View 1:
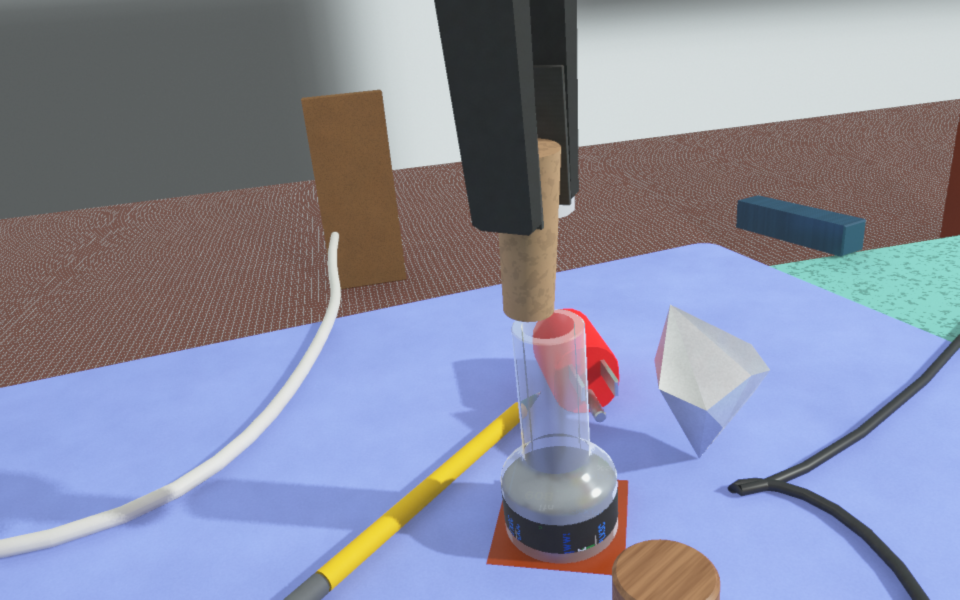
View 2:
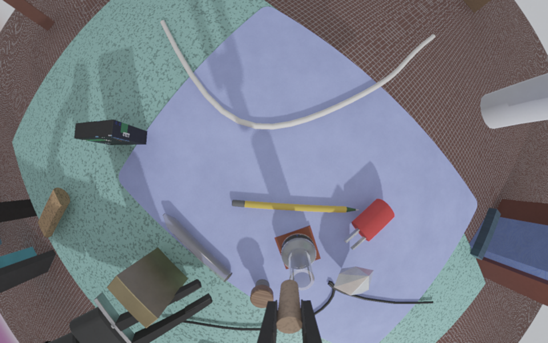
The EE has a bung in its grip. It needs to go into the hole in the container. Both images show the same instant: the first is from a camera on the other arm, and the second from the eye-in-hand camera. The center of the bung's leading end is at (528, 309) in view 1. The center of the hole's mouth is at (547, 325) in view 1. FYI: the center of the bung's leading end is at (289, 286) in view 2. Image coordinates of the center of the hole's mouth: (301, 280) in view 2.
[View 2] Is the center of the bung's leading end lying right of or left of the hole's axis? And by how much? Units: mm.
left, 9.8 mm
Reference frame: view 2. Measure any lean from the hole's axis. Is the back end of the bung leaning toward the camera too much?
No
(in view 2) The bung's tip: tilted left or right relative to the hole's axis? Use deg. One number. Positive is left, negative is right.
-1
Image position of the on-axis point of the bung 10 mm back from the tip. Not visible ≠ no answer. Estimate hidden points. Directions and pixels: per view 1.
(528, 274)
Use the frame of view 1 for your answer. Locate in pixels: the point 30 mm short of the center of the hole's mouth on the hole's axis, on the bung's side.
(540, 222)
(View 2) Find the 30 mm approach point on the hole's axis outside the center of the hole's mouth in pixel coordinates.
(304, 300)
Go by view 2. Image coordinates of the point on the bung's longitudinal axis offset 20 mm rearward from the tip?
(289, 302)
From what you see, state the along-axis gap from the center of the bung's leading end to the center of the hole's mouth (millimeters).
10.1 mm
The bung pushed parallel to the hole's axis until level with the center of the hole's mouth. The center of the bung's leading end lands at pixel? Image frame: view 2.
(289, 280)
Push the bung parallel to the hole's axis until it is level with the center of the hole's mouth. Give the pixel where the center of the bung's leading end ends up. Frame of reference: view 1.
(531, 342)
